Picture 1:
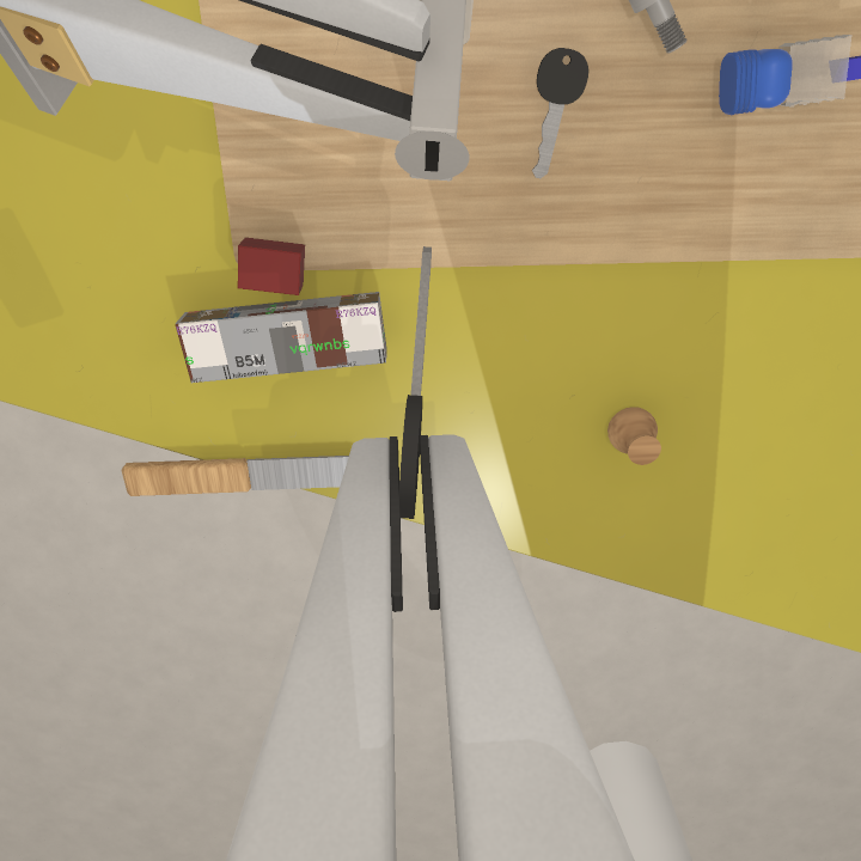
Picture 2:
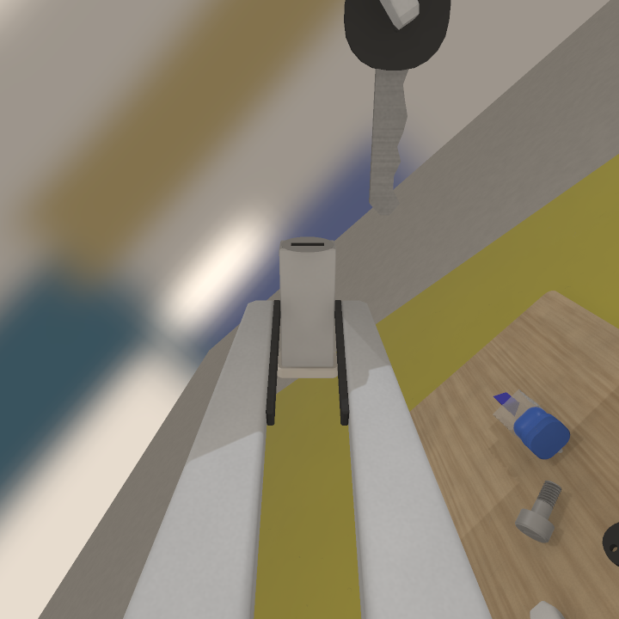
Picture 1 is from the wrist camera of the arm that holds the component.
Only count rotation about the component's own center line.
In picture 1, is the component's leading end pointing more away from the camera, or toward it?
away
